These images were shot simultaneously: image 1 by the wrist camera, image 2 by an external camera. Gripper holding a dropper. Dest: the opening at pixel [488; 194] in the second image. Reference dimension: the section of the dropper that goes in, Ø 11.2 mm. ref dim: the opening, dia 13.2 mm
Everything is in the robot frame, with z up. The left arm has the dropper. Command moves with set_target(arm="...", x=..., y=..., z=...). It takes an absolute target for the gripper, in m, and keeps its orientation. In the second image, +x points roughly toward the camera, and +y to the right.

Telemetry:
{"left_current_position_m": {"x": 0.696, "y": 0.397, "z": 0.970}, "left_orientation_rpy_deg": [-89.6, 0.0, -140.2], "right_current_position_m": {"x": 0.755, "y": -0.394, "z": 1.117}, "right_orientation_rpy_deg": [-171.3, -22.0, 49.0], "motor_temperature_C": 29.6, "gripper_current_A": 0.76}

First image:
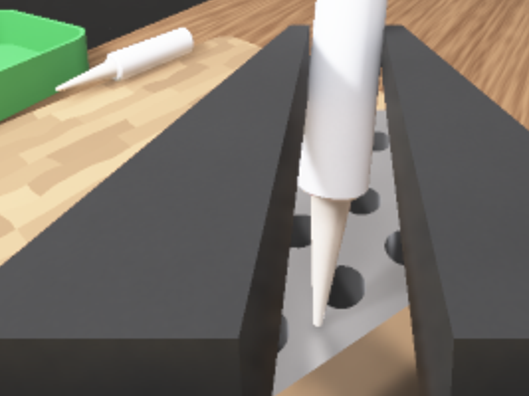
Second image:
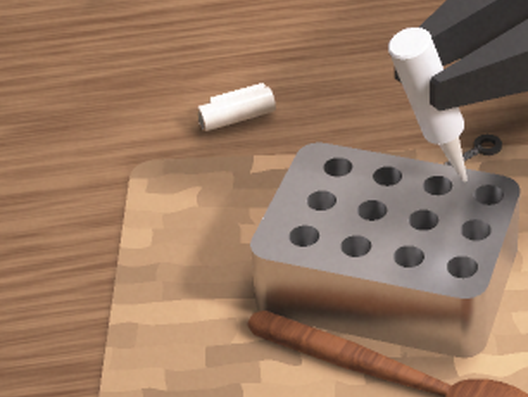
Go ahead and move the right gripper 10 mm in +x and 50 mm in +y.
set_target(arm="right", x=0.765, y=-0.344, z=1.117)

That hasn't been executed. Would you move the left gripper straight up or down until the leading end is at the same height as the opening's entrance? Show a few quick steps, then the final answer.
Now at {"x": 0.696, "y": 0.397, "z": 0.970}
Move by {"x": 0.000, "y": 0.000, "z": -0.001}
x: 0.696 + 0.000 = 0.696
y: 0.397 + 0.000 = 0.397
z: 0.970 - 0.001 = 0.969
Answer: set_target(arm="left", x=0.696, y=0.397, z=0.969)
